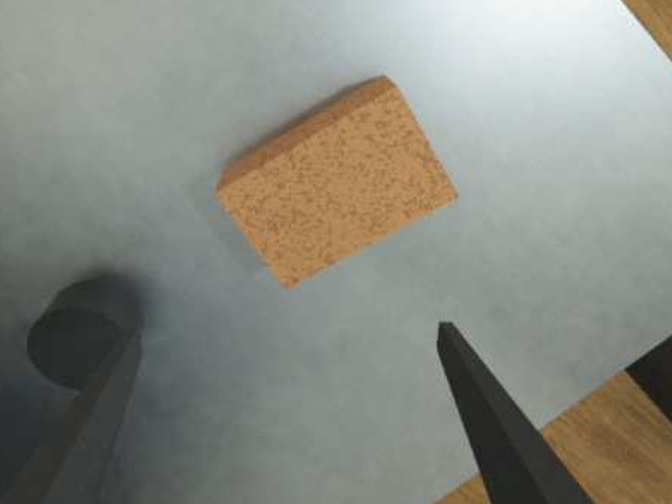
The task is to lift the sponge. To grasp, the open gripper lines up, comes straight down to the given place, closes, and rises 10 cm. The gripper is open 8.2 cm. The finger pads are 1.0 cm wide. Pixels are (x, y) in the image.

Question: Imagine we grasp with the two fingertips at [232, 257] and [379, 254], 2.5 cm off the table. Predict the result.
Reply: It slips out as the fingers close.
